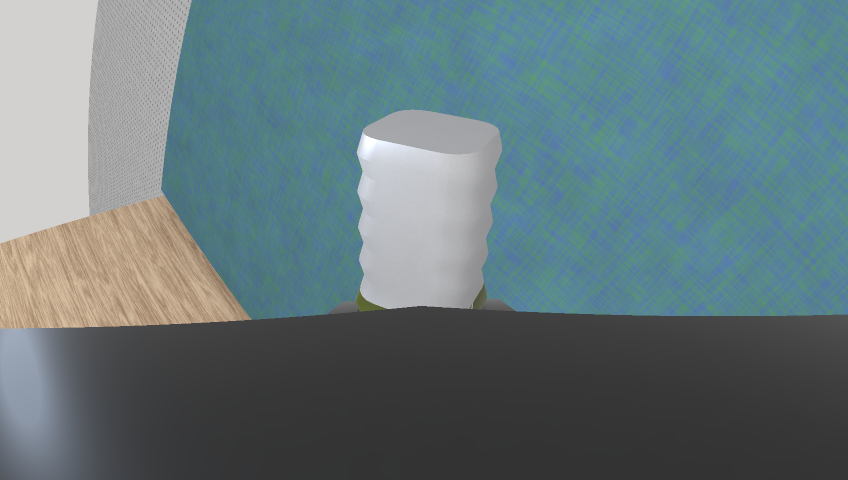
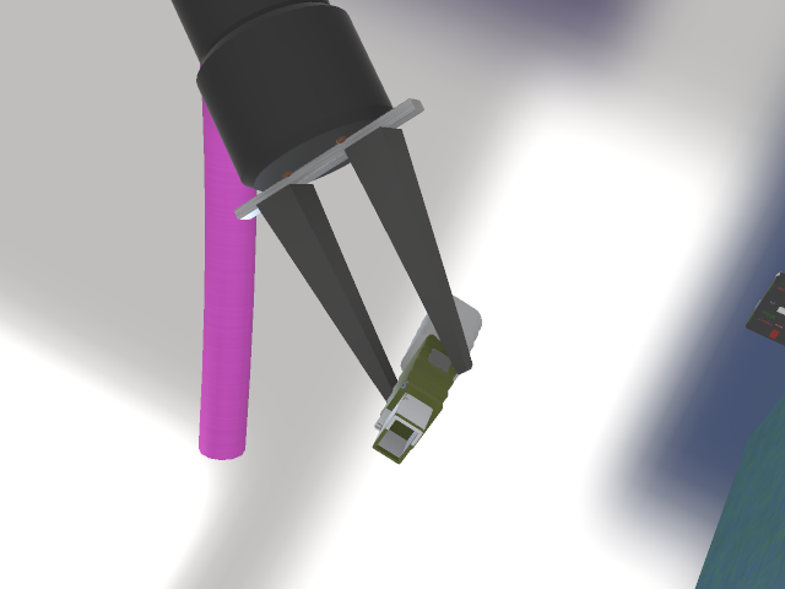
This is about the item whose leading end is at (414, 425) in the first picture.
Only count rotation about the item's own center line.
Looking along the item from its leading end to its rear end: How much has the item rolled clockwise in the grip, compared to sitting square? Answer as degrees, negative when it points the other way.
-26
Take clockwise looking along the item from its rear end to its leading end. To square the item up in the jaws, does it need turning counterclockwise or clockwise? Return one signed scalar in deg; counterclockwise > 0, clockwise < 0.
+26
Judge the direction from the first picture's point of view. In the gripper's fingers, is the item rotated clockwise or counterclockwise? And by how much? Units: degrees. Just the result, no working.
clockwise, 26 degrees
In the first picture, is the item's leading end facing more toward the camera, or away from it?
away
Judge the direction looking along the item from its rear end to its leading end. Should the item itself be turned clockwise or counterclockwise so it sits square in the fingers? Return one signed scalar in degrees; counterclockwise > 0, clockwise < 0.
+26
